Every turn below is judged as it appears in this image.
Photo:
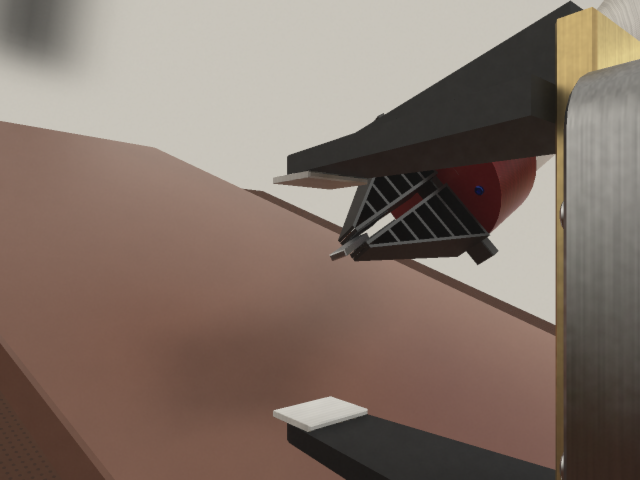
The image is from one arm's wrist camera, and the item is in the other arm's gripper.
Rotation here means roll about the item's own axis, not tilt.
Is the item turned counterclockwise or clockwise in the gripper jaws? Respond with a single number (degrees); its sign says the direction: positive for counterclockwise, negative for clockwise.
-17.6

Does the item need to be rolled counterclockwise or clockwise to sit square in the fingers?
Counterclockwise
